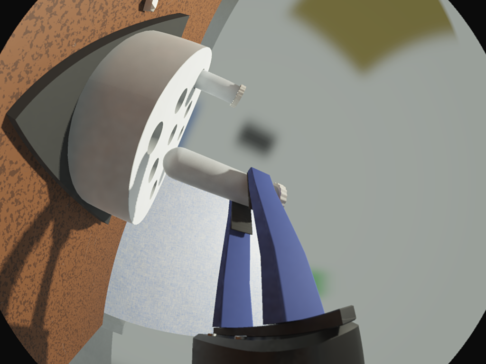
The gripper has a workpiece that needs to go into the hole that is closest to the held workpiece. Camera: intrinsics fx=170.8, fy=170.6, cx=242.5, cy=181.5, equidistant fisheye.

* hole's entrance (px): (155, 138)
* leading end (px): (164, 157)
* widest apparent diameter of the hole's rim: 36 px
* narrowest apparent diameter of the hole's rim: 8 px
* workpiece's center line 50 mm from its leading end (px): (220, 180)
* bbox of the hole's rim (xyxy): [147, 121, 163, 155]
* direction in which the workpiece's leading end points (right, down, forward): [-0.88, -0.35, -0.32]
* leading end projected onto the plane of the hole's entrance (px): (148, 151)
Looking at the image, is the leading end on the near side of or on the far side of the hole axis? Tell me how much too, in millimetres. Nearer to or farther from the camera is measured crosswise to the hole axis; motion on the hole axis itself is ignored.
Hard to tell from this view: somewhere between 9.0 mm to the near side and 6.0 mm to the far side. I'd look again from closer, or from another side.
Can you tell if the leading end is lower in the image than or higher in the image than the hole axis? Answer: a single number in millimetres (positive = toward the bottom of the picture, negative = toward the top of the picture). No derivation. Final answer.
12.0
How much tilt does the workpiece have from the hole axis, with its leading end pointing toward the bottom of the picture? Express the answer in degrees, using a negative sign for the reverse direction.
0.2
